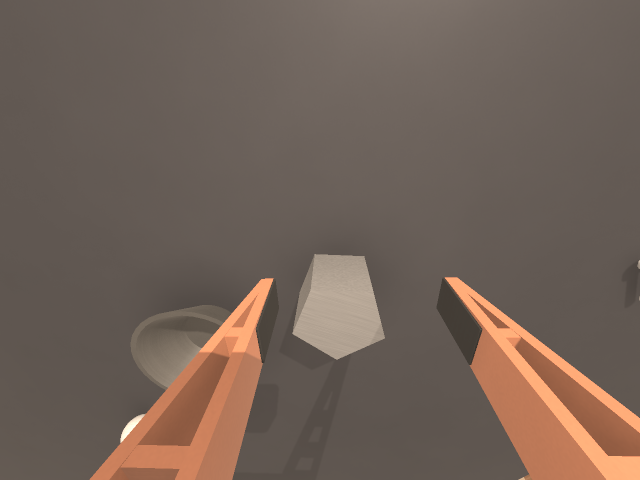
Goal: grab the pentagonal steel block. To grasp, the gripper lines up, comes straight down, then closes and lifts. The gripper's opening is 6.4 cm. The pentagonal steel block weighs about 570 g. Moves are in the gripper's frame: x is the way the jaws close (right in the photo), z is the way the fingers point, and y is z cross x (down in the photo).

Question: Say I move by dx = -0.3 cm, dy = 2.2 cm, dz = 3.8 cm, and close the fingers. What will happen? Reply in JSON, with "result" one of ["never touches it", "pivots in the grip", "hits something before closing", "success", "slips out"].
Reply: {"result": "success"}

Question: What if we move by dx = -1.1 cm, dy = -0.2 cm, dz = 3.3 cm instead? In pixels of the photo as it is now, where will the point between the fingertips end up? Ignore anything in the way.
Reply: [328, 251]
